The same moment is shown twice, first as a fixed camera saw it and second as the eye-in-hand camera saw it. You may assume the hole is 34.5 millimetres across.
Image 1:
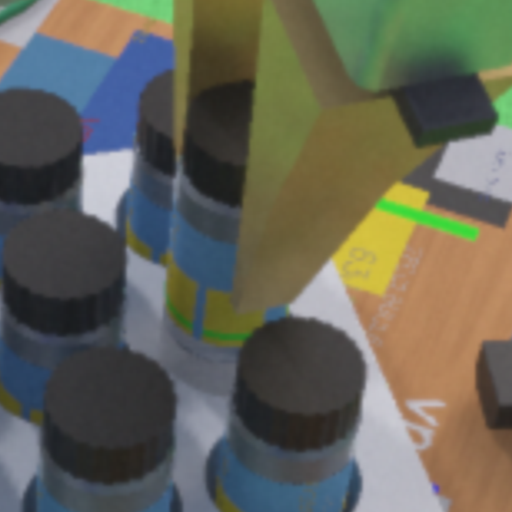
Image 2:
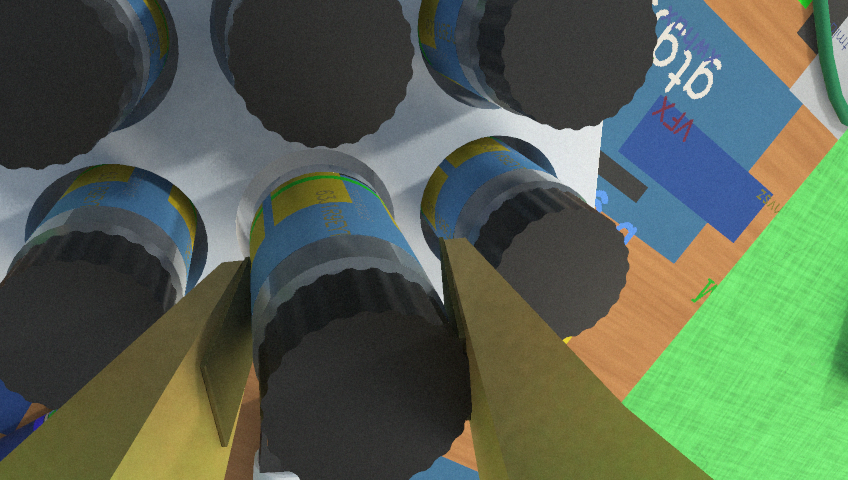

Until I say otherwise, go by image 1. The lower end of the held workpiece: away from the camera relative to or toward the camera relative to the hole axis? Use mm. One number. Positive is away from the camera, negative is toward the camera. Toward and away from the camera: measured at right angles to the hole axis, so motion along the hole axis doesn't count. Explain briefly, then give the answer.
Image 1: leading end at (224, 322), hole at (231, 340)
Image 2: leading end at (319, 227), hole at (317, 225)
Let g be the gap along the axis, d the offset away from image 1's camera, and s the offset to the right in image 1
s ≈ -2.2 mm
In image 1 it looks 4.0 mm out along the axis: 0.66 g + 0.75 d = 4.0
In image 2 it looks 0.3 mm across the axis (right is positive): 0.84 d - 0.54 s = 0.3
Solving: g = 7.3 mm, d = -1.1 mm
Final answer: -1.1
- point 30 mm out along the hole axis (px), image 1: (243, 251)
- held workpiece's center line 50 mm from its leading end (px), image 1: (244, 164)
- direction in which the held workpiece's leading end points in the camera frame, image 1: [-0.08, 0.70, 0.71]
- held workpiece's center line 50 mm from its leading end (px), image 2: (356, 354)
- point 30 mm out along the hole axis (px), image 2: (334, 285)
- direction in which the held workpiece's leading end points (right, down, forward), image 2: [-0.25, -0.37, 0.89]
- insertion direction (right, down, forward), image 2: [-0.25, -0.37, 0.89]
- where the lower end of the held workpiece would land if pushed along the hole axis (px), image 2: (315, 215)
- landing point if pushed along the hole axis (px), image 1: (221, 343)
